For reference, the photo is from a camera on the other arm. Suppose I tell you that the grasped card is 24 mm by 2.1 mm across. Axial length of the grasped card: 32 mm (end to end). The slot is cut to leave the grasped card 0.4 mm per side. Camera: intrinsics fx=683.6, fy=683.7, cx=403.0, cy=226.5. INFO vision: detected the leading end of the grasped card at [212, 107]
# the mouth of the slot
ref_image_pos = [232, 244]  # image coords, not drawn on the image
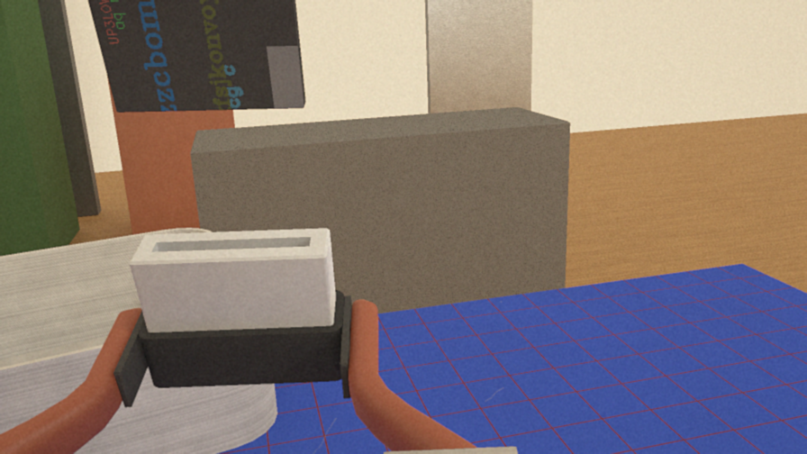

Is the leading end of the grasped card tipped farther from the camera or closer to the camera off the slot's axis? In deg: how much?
0°
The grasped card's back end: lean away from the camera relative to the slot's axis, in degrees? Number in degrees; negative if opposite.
0
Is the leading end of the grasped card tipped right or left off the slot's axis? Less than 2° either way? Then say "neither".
neither
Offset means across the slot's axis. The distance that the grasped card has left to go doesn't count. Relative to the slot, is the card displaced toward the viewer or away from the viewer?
Toward the viewer
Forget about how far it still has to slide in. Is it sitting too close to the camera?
Yes
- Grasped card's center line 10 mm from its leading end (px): [198, 30]
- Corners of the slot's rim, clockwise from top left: [156, 242], [311, 236], [309, 246], [151, 252]
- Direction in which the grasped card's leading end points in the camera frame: [0.02, 0.85, 0.53]
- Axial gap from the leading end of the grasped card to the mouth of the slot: 2.60 cm
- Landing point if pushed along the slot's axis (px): [241, 272]
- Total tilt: 1°
